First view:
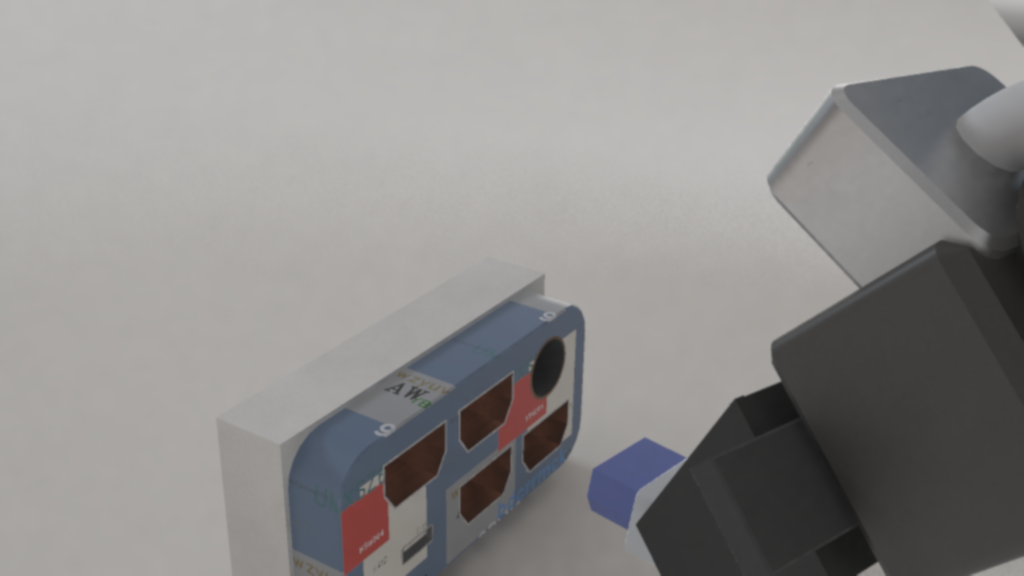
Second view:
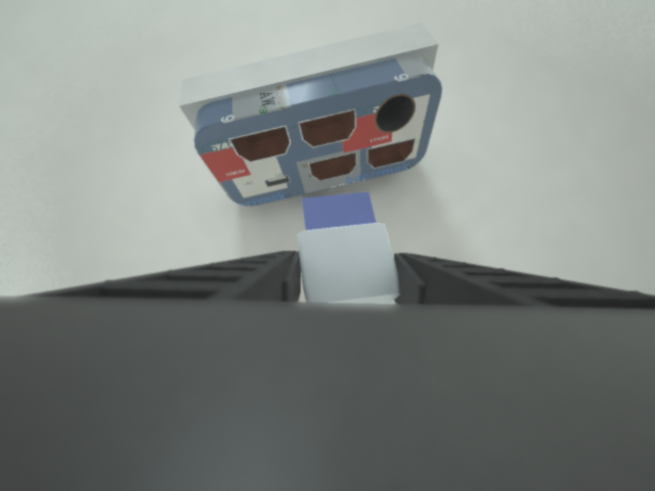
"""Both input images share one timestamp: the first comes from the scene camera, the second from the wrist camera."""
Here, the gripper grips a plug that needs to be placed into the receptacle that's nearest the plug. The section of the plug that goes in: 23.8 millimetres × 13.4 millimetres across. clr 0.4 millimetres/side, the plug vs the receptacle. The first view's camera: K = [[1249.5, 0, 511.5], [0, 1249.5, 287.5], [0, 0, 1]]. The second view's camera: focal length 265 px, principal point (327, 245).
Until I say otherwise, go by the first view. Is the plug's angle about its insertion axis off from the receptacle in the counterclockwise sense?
No.

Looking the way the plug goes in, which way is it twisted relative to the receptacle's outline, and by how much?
Clockwise, 7.3°

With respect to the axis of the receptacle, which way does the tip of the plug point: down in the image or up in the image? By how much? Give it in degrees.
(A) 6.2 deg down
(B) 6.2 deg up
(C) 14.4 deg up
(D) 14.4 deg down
B

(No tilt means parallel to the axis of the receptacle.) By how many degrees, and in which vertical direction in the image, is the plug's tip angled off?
6.2° up

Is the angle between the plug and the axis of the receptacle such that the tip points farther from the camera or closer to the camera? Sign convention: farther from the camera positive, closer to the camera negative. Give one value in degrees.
+0.3

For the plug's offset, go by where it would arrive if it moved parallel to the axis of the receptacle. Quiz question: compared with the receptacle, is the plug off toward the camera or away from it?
Toward it

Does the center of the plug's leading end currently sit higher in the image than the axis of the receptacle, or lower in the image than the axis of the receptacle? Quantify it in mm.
3.2 mm lower

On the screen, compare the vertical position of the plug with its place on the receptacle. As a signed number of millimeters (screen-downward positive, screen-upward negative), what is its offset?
+3.2 mm
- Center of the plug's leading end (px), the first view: (613, 475)
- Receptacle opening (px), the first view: (486, 414)
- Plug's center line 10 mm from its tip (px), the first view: (648, 492)
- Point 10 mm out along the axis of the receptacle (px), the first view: (517, 425)
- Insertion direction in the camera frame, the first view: [-0.83, -0.25, 0.49]
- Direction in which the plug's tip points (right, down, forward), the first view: [-0.79, -0.35, 0.51]
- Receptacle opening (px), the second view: (328, 130)
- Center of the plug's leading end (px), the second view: (334, 205)
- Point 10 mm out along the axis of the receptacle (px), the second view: (333, 145)
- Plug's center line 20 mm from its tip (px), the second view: (343, 254)
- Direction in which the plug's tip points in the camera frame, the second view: [-0.13, -0.90, 0.41]
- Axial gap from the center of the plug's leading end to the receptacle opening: 42.5 mm
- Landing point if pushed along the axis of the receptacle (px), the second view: (315, 132)
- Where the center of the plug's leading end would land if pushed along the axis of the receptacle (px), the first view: (473, 422)
